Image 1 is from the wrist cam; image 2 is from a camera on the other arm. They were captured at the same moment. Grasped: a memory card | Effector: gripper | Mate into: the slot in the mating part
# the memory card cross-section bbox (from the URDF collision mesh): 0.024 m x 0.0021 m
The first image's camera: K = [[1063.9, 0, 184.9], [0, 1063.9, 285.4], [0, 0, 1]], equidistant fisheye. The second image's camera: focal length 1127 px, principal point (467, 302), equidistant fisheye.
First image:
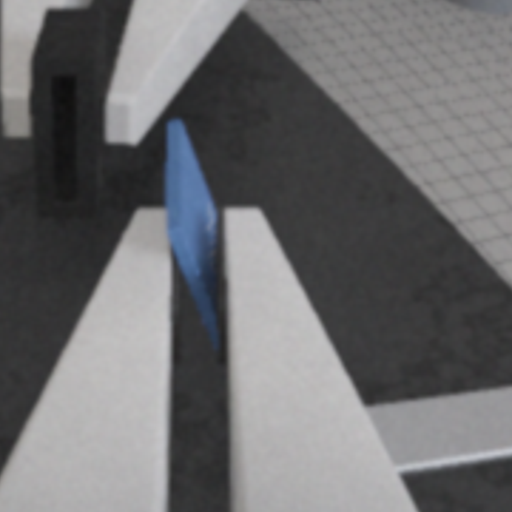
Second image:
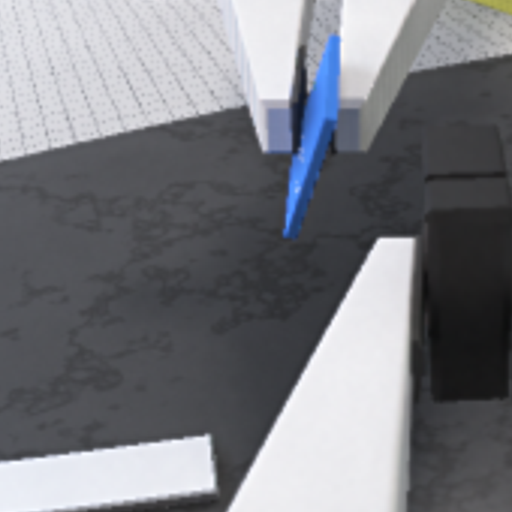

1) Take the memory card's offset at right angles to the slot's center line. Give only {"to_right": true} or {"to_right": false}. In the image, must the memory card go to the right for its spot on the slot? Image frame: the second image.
{"to_right": true}
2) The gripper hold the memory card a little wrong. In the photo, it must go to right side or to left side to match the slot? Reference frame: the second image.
Right side
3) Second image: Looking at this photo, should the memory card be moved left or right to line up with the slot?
It should be moved right.
